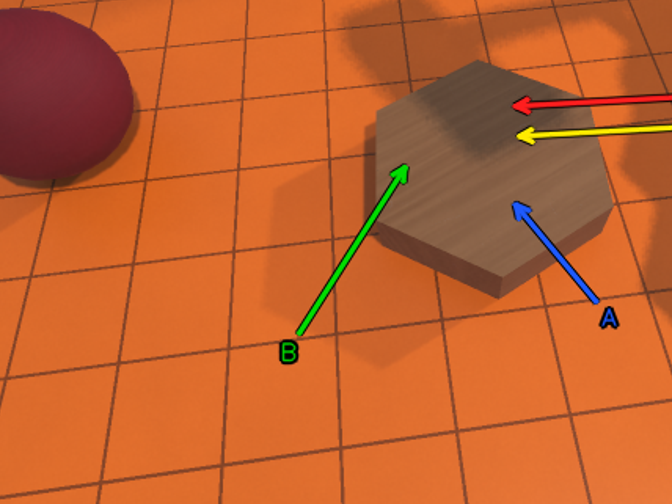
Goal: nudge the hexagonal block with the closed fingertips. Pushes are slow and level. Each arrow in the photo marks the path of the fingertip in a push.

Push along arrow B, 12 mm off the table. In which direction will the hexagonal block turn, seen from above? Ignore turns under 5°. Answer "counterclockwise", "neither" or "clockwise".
clockwise
